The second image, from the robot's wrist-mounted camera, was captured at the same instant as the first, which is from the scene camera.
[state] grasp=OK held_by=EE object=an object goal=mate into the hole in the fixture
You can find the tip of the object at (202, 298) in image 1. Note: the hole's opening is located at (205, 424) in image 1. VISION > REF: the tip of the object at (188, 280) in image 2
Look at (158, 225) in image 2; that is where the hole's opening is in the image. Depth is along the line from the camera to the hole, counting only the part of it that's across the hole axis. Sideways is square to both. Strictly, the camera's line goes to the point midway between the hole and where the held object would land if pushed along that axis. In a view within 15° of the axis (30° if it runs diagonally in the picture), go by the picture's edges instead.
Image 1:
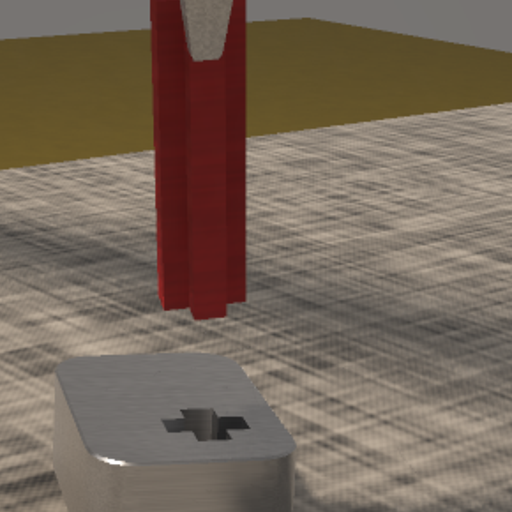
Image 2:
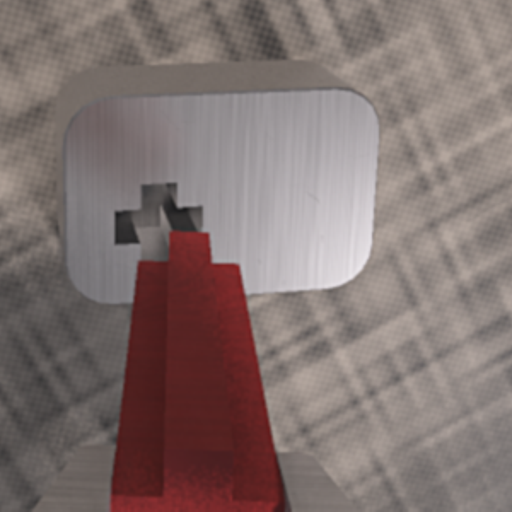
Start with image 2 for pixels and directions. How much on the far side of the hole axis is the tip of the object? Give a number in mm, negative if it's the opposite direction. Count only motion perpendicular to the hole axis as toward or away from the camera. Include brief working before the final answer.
Image 2: leading end at (188, 280), hole at (158, 225)
Image 1: leading end at (202, 298), hole at (205, 424)
Let g be the gap along the axis, d the offset away from image 2's camera, and s the offset to the right in image 2
s ≈ 1.1 mm
In image 2 it looks 12.5 mm out along the axis: 0.43 g + 0.9 d - 0.01 s = 12.5
In image 1 it looks 30.8 mm out along the axis: 0.93 g + 0.22 d + 0.3 s = 30.8
Solving: g = 33.2 mm, d = -2.0 mm
=> -2.0
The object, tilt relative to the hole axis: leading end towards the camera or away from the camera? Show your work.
Leading end at (188, 280)
50 mm back along its center line: (192, 404)
If it were straight, that would be at (254, 433)
The difference has a component of 46.2 px towards the camera
At about 5.64 px/mm, that's 46.2 / 5.64 = 8.2 mm
Its rear end leans asin(8.2 / 50) = 9° that way, so its leading end points away from the camera
=> away
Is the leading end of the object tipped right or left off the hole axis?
right
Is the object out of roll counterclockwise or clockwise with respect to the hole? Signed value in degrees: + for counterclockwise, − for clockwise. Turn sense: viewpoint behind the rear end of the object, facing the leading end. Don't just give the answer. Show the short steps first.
Across its leading end, its midline runs from (137, 279) to (239, 282)
Matched to the hole, that would run from (137, 280) to (239, 281)
So it's rolled about 1° clockwise
=> -1
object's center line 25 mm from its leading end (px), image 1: (200, 208)
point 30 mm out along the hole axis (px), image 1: (210, 311)
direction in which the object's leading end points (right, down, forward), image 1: [0.03, 0.91, 0.41]
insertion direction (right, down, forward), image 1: [-0.04, 0.98, 0.22]
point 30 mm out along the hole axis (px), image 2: (183, 284)
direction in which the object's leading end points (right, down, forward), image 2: [0.04, -0.14, 0.99]
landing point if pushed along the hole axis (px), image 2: (159, 216)
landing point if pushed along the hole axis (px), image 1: (196, 424)
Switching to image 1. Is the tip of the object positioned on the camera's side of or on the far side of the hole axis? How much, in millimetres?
0.4 mm to the camera's side
